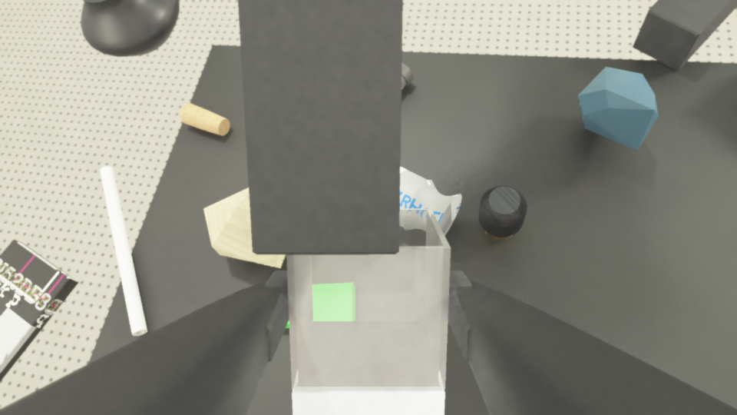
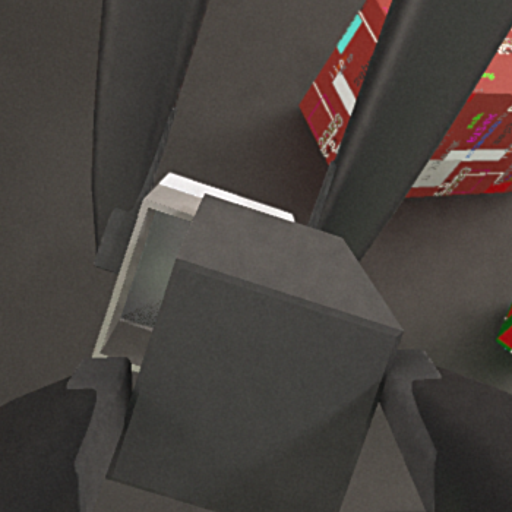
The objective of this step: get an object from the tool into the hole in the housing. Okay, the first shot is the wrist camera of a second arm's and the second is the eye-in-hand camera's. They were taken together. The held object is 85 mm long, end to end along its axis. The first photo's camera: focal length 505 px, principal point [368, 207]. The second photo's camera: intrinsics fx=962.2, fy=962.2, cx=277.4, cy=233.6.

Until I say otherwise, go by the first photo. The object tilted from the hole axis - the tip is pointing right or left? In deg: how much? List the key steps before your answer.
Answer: Tip at [330, 234]
50 mm back along its center line: [326, 17]
If it were straight, that would be at [326, 17]
The difference has a component of 0.0 px right
At about 4.55 px/mm, that's 0.0 / 4.55 = 0.0 mm
Its rear end leans asin(0.0 / 50) = 0° that way
Answer: 0°
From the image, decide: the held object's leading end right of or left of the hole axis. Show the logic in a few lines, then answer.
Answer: Tip at [330, 234], hole at [368, 225]
Gap along the axis ≈ 0.2 mm
Pushed straight in, it lands at [330, 235]
Its miss has a component of 38.0 px left
Scale that way ≈ 3.96 px/mm
Offset = 38.0 / 3.96 = 9.6 mm
Answer: left
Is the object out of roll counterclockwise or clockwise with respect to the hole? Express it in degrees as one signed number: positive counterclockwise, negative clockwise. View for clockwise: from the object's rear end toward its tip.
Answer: 1
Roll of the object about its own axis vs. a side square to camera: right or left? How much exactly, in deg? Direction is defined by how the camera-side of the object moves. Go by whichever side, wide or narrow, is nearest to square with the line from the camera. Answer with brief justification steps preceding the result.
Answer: Across its tip, its midline runs from [269, 234] to [391, 234]
Square to the camera, that would run from [269, 236] to [390, 233]
So it's rolled about 4° left
Answer: left, 4°
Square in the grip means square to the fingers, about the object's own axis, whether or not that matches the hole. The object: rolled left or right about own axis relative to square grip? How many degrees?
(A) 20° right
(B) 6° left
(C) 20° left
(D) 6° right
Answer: C
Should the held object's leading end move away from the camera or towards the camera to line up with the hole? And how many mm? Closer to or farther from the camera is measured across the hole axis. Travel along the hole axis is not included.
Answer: away, 8.3 mm
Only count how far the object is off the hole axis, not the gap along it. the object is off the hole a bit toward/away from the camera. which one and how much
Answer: toward, 8.3 mm
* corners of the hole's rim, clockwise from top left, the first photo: [310, 209], [426, 209], [443, 246], [293, 246]
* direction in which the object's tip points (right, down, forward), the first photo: [0.00, 0.97, 0.24]
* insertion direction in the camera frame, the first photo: [0.00, 0.97, 0.24]
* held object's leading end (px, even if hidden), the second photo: [251, 282]
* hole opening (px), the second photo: [198, 305]
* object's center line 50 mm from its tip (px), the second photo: [252, 340]
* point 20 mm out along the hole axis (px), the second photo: [193, 327]
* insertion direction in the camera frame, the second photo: [-0.03, -0.14, 0.99]
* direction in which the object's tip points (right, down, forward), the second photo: [-0.03, -0.14, 0.99]
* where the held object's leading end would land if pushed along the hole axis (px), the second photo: [251, 282]
